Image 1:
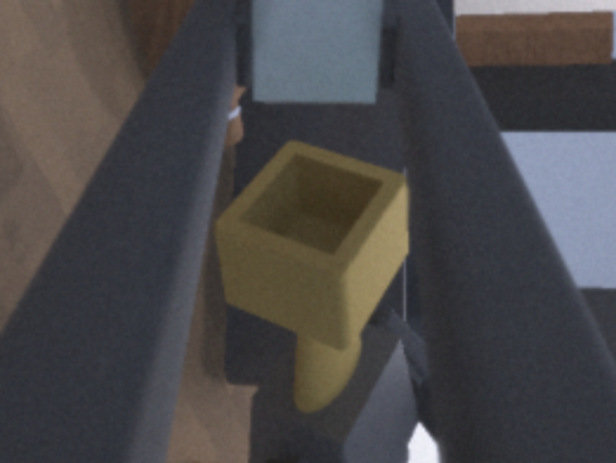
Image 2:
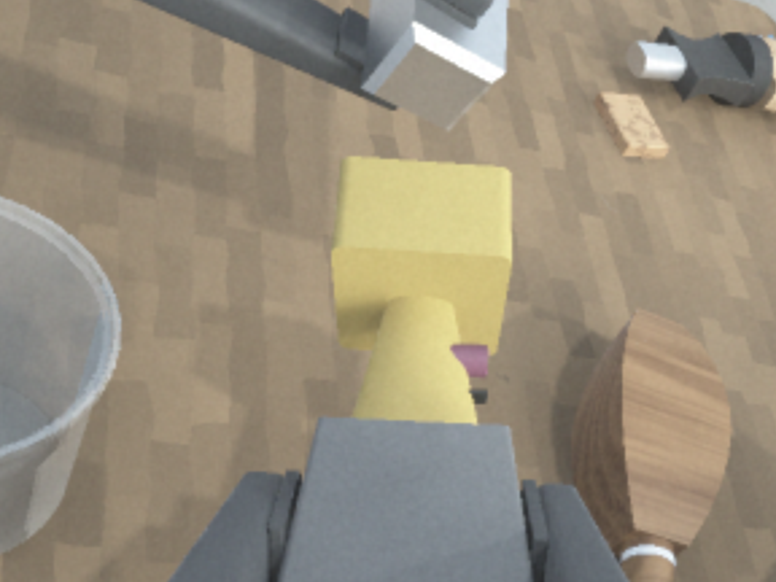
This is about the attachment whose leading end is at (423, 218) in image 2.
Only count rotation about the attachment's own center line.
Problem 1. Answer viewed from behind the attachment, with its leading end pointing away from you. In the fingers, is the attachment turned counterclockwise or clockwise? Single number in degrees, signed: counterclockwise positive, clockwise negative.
0

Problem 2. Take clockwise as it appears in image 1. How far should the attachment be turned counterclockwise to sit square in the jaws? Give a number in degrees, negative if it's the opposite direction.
0
